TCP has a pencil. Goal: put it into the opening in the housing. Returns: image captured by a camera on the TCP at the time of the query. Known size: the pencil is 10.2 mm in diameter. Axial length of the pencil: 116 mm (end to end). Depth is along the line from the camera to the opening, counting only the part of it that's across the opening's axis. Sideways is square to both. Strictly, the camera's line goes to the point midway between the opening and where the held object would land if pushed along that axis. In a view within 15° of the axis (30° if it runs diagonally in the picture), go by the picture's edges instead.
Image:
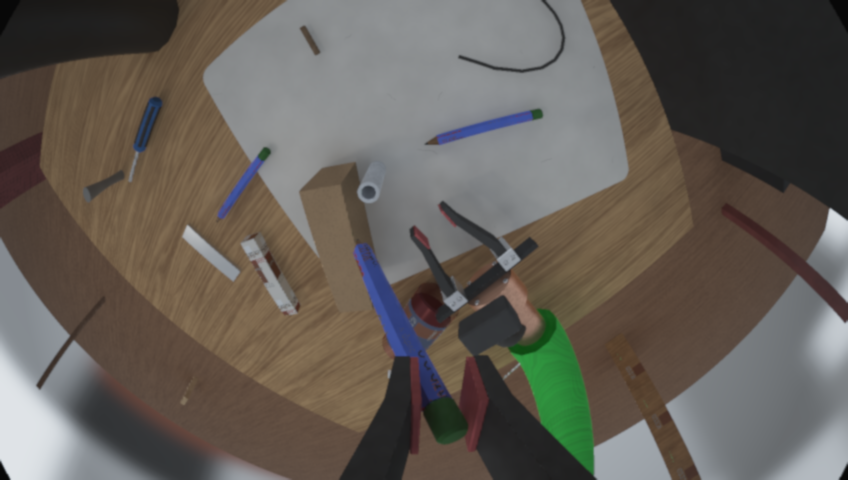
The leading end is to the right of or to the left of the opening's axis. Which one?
right

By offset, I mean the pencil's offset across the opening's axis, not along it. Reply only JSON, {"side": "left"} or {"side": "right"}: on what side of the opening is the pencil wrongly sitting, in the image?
{"side": "right"}

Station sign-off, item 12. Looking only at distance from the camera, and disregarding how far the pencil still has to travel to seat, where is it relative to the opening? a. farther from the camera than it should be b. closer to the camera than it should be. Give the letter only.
a

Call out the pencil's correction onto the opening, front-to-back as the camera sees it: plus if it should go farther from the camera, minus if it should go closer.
-1.7 mm

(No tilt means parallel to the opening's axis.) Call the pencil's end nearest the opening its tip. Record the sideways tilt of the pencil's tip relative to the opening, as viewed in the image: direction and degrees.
Left, 19.1°

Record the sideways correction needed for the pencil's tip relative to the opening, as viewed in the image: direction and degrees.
Right, 19.1°
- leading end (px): [357, 239]
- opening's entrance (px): [368, 192]
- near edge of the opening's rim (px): [370, 186]
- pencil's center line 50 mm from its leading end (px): [382, 295]
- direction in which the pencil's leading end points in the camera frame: [-0.39, -0.48, 0.78]
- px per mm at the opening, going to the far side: 1.2
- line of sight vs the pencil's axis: 30.1°
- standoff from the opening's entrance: 67.7 mm
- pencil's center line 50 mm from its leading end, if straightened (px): [340, 299]
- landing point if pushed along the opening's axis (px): [371, 195]
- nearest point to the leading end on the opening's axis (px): [353, 235]
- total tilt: 20.4°
